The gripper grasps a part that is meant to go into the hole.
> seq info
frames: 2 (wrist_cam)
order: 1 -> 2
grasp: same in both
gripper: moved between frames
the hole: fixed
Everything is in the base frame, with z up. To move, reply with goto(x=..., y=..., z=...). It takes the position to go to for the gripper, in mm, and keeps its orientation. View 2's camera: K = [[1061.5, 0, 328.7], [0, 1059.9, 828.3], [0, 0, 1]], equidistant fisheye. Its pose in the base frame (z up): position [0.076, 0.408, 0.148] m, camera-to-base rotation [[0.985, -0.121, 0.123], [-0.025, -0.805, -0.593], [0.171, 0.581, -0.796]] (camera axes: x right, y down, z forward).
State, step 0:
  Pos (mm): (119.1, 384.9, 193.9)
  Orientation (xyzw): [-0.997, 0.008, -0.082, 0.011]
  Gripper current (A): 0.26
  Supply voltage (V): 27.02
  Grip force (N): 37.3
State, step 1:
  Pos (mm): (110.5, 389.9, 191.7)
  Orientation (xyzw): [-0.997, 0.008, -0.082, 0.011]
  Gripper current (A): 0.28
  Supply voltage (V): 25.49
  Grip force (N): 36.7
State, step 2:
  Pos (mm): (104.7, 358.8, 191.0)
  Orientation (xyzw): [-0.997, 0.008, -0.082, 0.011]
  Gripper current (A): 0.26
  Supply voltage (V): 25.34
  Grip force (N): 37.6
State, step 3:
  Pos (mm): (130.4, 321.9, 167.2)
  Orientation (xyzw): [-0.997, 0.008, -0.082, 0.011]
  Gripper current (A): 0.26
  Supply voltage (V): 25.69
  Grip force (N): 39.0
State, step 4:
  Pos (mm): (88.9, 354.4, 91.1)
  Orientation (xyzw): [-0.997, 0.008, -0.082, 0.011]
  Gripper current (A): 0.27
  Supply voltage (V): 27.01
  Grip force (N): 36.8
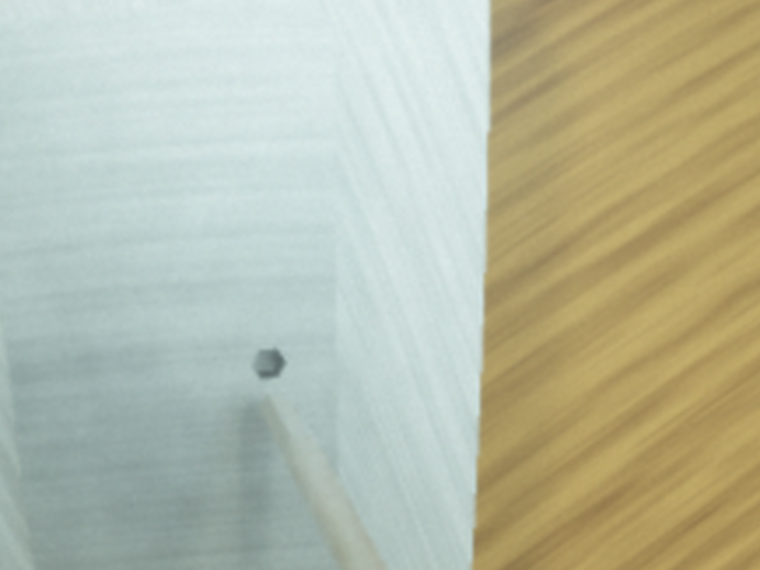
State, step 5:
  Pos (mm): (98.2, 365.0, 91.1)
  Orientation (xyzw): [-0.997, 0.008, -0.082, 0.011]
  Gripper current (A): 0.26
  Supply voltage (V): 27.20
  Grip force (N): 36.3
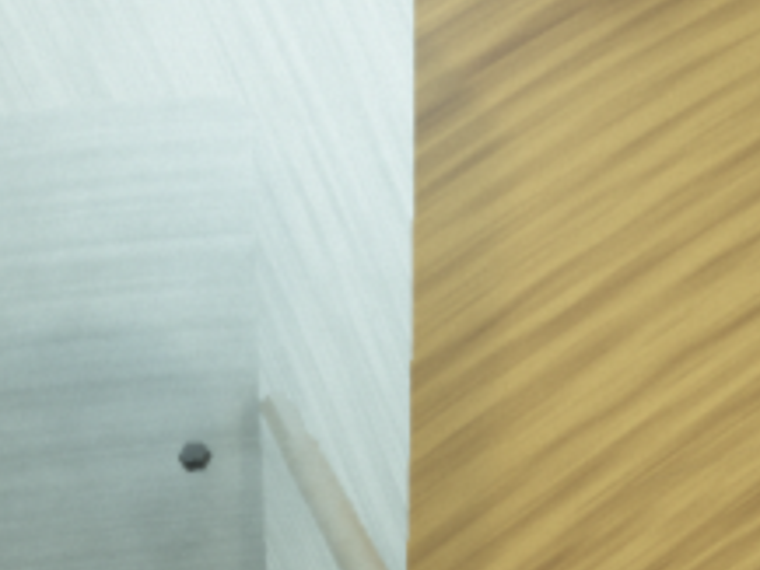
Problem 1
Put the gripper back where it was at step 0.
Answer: goto(x=119.1, y=384.9, z=193.9)

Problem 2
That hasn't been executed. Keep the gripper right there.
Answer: goto(x=98.2, y=365.0, z=91.1)
